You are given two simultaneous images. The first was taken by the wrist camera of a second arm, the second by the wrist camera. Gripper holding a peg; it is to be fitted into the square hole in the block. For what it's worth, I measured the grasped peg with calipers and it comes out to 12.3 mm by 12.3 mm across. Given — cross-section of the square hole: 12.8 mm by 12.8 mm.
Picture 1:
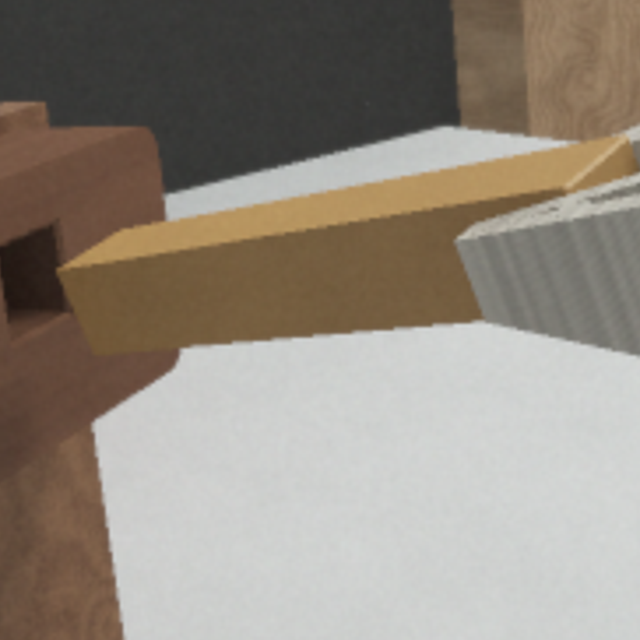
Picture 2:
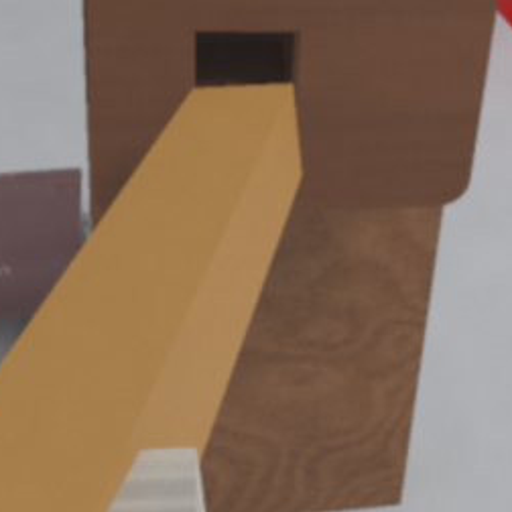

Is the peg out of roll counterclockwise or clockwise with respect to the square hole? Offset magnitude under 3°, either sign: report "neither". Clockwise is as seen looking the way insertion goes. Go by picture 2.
Counterclockwise
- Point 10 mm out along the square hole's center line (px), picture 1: (96, 285)

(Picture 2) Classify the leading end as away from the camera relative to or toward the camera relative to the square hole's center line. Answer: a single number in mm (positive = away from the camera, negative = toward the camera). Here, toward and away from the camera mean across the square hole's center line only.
1.0

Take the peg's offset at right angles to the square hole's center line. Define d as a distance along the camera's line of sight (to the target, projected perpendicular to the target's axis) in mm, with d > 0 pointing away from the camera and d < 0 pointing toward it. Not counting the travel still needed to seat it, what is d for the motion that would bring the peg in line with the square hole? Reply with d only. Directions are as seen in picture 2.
-1.0
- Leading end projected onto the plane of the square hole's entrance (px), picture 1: (38, 288)
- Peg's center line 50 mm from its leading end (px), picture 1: (400, 251)
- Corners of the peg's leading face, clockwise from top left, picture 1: (54, 270), (119, 230), (155, 312), (92, 355)

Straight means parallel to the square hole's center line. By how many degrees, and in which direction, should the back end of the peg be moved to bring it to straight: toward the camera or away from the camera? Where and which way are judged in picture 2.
13.5°, away from the camera

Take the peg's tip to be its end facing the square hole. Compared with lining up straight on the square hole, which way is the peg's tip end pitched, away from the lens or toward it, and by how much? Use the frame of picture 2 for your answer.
Away from the lens, 13.5°
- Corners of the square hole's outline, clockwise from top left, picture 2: (195, 34), (295, 34), (290, 114), (194, 116)
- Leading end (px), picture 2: (248, 131)
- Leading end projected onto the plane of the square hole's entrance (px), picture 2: (245, 82)
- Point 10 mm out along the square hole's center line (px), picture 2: (246, 119)

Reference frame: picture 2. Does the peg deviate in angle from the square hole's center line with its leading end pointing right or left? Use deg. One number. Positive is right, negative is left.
12.5

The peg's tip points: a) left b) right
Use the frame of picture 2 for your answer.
b
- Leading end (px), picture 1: (106, 292)
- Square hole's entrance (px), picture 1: (36, 282)
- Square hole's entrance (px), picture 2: (244, 76)
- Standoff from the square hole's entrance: 11.2 mm
